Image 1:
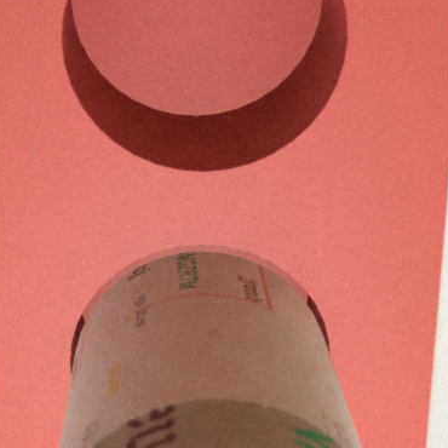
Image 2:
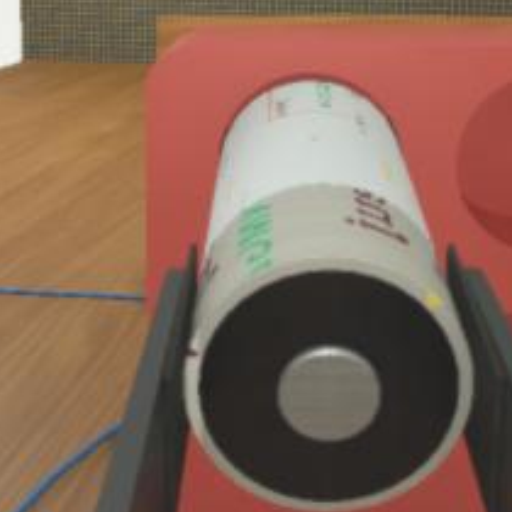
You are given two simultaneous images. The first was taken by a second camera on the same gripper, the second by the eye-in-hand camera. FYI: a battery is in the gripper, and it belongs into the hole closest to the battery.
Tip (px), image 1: [201, 371]
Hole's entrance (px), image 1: [200, 362]
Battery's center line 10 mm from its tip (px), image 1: [203, 406]
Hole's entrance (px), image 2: [310, 163]
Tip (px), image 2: [310, 166]
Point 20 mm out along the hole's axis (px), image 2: [312, 198]
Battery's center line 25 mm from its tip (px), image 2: [315, 233]
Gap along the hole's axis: 2 mm
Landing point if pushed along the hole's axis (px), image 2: [310, 163]
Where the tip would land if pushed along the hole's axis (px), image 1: [200, 363]
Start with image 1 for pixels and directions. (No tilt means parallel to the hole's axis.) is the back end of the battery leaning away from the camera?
no
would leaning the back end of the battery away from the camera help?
yes
